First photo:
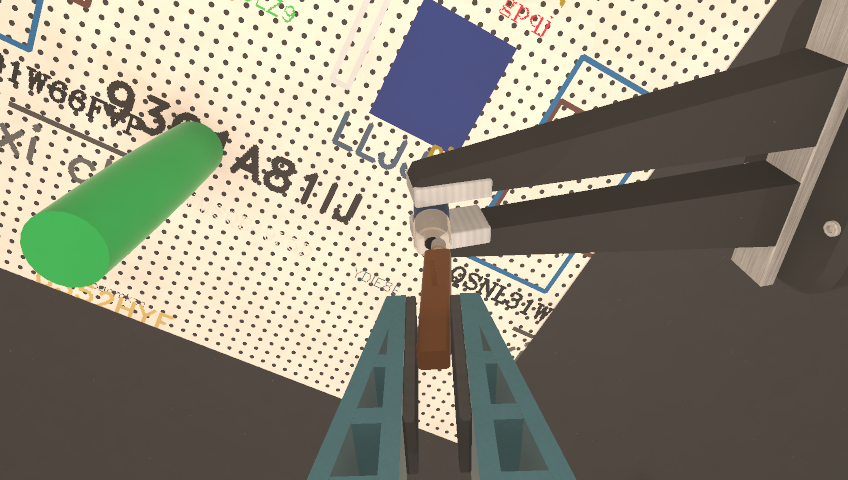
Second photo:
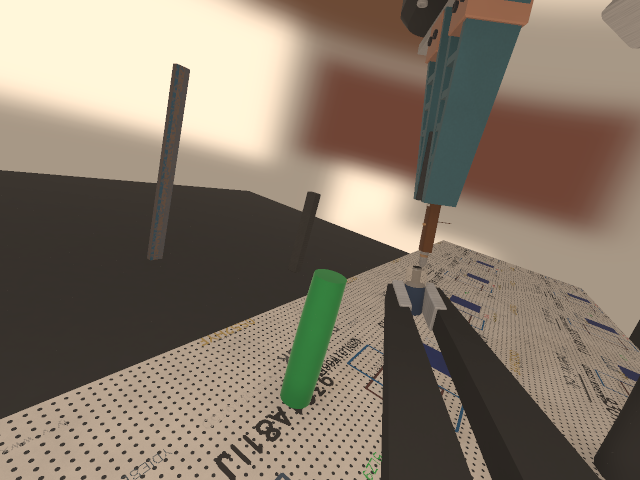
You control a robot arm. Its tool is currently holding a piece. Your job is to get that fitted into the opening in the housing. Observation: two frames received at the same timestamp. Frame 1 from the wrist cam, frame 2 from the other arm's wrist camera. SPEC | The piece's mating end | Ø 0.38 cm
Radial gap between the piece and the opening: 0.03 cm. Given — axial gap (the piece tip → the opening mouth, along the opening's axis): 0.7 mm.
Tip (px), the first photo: x=438, y=240
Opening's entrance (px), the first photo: x=432, y=243
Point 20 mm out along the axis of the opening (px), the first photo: x=434, y=294
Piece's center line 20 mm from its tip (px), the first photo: x=436, y=286
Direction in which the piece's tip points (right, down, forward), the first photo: [0.05, -0.54, 0.84]
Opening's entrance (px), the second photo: x=417, y=267
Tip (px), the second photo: x=421, y=267
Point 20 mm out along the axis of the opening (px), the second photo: x=422, y=227
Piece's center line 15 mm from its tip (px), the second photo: x=427, y=237
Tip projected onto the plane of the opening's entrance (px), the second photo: x=421, y=268
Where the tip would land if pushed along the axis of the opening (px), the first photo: x=438, y=238

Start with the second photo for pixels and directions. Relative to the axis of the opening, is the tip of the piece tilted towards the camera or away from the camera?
Towards

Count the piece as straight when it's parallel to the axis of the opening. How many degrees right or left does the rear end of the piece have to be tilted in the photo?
3° left.

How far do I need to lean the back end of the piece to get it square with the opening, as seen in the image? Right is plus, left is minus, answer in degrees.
-3°

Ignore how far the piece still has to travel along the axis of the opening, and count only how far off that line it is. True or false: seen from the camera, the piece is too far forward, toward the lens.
True

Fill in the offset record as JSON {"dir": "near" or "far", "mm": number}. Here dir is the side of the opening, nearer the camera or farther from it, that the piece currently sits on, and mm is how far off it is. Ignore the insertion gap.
{"dir": "near", "mm": 1.2}

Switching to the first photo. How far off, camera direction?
1.6 mm too close to the camera.

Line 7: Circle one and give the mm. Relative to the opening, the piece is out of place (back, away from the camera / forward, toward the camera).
Forward, toward the camera, 1.6 mm

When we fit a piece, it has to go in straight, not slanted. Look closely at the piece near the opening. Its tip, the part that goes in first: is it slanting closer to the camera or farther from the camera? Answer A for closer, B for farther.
B

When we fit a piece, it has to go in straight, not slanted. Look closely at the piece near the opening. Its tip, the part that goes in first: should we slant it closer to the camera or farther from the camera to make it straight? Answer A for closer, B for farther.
A
